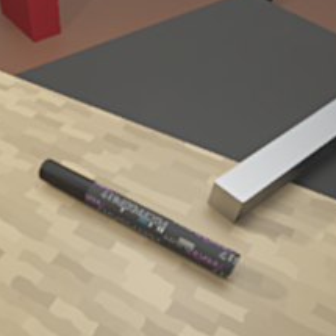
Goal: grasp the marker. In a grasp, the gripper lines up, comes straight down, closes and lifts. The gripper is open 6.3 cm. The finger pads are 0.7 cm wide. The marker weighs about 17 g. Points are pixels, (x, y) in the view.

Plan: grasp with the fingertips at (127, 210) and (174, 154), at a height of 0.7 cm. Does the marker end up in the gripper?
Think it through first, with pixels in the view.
Way in: a finger hits the marker at (132, 206).
Answer: No
